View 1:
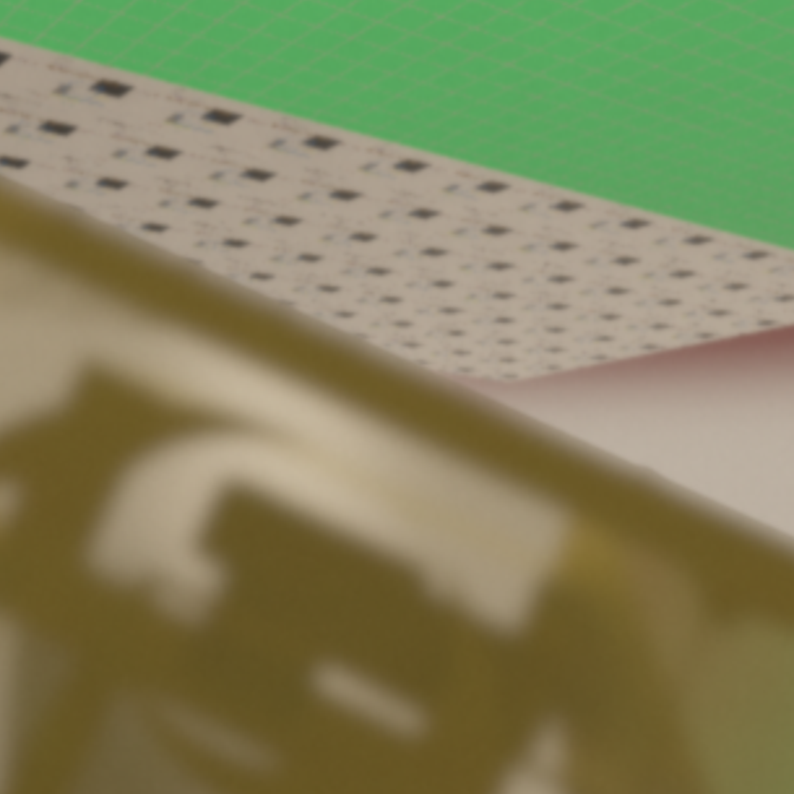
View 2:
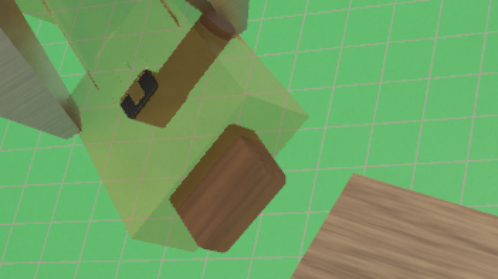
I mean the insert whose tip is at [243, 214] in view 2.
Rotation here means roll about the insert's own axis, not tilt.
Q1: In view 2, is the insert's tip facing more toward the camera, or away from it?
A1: Toward
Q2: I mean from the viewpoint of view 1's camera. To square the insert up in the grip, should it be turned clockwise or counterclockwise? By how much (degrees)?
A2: Counterclockwise, 25.3°
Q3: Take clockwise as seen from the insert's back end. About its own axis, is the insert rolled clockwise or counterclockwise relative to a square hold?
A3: Clockwise
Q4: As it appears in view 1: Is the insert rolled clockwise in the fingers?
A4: Yes
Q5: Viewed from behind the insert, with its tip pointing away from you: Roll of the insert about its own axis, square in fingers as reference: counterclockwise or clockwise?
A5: Clockwise
